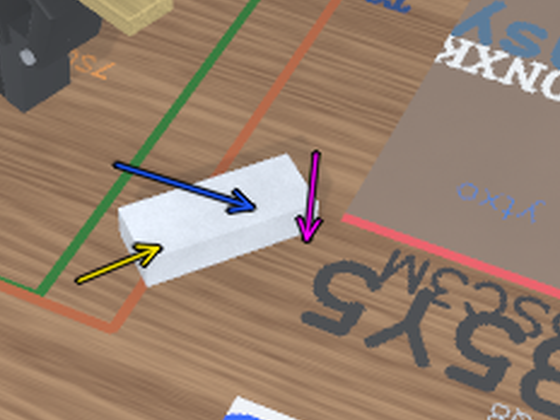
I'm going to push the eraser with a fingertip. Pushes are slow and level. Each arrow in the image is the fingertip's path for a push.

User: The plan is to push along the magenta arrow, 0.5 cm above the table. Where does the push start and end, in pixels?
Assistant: From [316, 153] to [307, 238]

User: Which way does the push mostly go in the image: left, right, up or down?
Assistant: down

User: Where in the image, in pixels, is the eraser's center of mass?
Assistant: [218, 218]

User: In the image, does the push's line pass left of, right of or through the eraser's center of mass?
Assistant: Right of it

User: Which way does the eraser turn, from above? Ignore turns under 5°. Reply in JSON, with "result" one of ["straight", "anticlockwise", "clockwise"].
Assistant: {"result": "clockwise"}
